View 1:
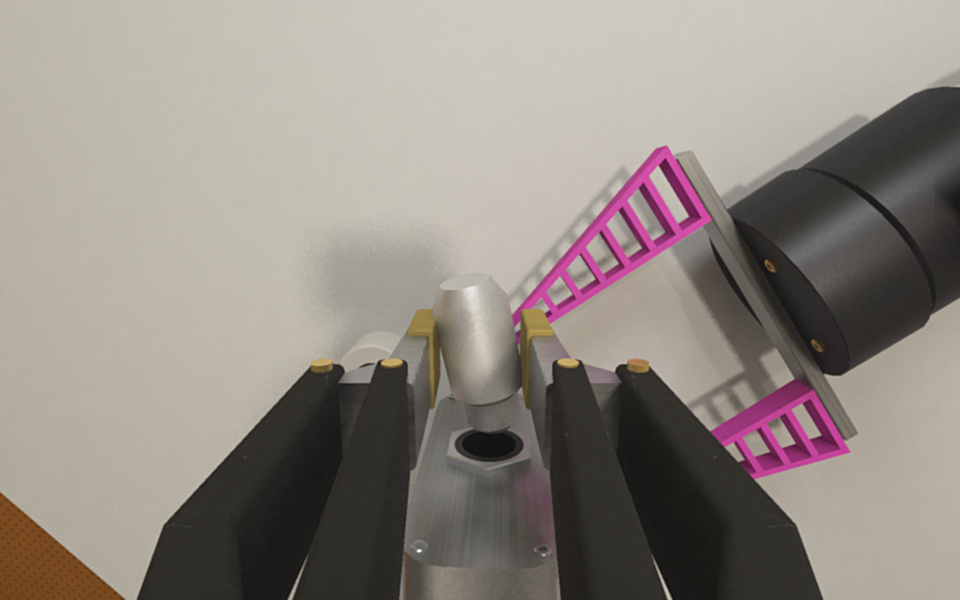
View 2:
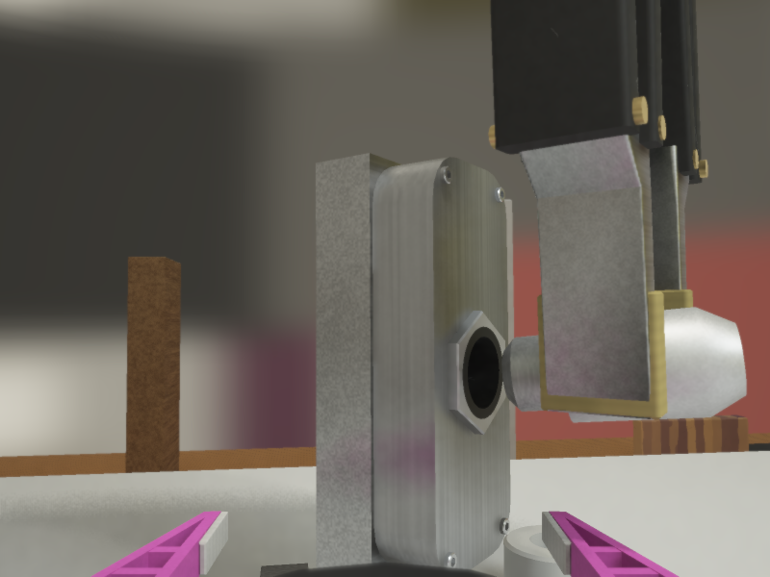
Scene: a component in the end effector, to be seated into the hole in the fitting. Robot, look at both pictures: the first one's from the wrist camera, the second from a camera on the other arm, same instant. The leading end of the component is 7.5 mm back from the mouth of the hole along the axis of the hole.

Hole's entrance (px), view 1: [489, 443]
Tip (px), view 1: [496, 422]
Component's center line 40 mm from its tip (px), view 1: [470, 308]
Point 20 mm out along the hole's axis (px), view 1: [489, 386]
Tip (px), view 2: [508, 374]
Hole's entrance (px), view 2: [484, 372]
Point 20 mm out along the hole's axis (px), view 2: [563, 376]
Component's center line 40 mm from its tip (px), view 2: [693, 362]
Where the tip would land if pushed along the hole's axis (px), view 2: [479, 373]
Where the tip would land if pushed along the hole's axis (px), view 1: [496, 443]
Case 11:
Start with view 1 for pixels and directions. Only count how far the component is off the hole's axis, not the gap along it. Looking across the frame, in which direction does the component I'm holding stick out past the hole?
To the right.
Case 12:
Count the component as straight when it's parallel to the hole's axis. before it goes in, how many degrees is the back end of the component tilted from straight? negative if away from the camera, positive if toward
+5.5°
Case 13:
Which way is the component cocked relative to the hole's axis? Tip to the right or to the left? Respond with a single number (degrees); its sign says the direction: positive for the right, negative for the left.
11.4
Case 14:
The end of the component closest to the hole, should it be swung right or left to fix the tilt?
It should be swung left.
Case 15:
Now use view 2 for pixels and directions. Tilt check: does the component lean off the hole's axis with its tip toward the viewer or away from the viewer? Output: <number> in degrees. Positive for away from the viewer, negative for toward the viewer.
-10.8
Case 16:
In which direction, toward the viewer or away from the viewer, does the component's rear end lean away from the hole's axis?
Away
